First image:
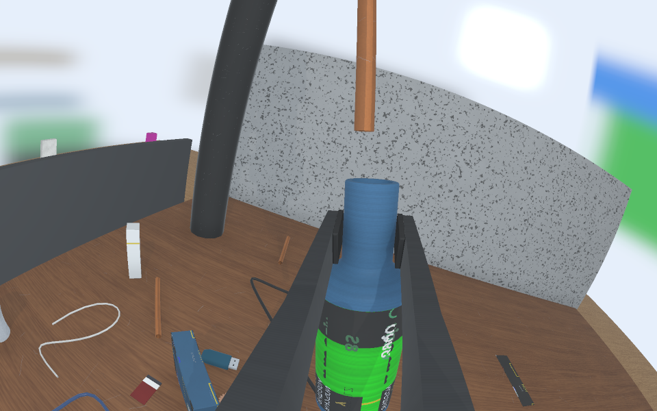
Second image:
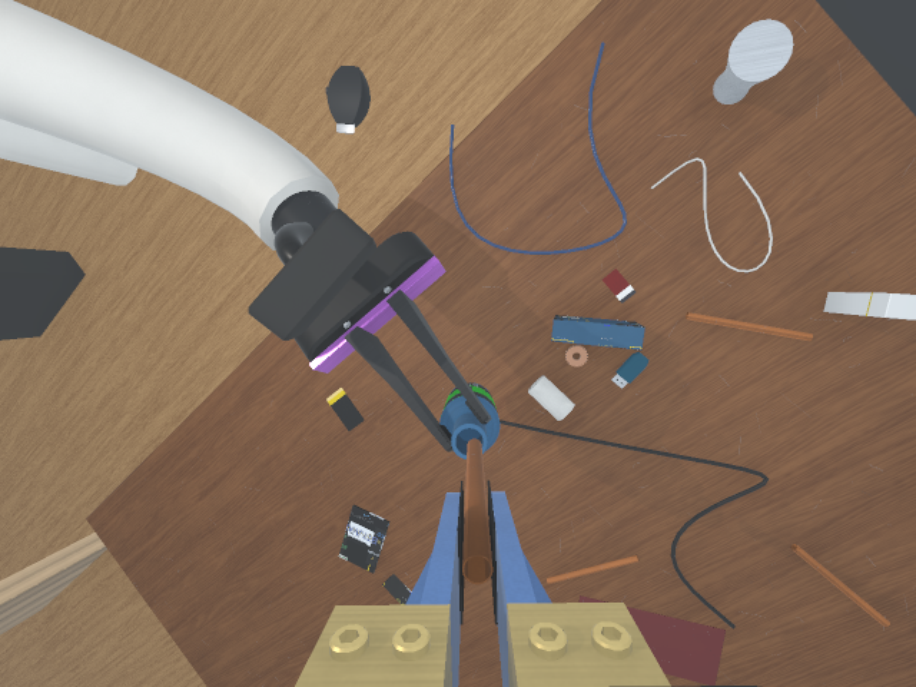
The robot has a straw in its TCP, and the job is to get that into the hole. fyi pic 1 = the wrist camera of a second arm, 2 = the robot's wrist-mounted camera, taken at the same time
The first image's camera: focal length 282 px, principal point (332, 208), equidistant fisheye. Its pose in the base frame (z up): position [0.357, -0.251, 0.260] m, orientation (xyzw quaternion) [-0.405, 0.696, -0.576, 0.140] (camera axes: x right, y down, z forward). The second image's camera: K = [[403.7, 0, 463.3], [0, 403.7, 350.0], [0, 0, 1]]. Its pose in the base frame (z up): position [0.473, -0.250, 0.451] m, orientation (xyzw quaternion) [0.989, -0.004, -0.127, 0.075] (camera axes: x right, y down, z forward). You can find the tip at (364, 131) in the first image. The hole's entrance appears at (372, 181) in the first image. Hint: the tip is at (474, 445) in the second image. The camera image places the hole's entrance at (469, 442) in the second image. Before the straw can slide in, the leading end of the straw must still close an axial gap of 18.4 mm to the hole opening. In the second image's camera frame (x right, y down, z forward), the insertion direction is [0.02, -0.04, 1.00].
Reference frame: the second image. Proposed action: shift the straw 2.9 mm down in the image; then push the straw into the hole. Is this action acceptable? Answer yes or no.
Yes. It's already straight, so go ahead.
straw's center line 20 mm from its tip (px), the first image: (365, 78)
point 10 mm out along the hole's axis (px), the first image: (373, 154)
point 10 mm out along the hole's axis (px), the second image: (469, 447)
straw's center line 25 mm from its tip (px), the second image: (474, 461)
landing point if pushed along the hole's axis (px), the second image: (474, 436)
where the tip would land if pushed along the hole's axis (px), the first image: (361, 180)
